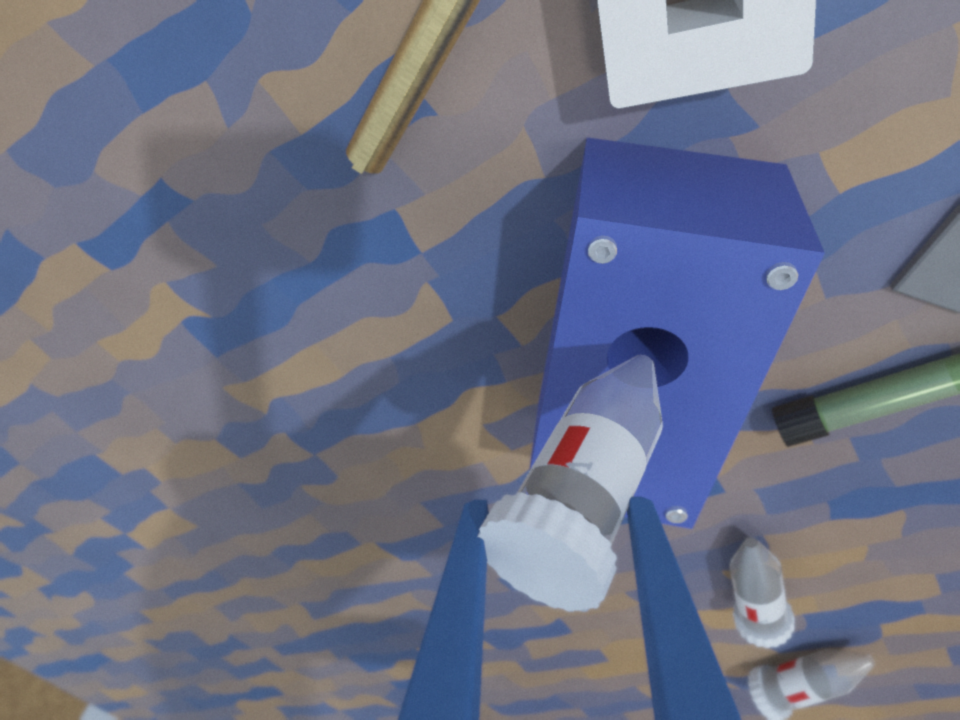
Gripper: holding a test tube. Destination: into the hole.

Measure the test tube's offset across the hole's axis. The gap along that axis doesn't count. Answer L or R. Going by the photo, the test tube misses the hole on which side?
L

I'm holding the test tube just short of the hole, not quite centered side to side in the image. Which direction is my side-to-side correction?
Rightward.

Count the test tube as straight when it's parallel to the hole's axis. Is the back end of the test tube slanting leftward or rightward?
It slants leftward.

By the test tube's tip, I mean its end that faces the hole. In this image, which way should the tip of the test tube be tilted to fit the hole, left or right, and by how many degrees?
Left, 19.2 degrees

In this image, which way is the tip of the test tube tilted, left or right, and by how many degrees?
Right, 19.2 degrees

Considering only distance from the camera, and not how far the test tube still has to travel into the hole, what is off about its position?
It is too close to the camera

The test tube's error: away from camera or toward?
Toward the camera.

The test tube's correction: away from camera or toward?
Away from the camera.
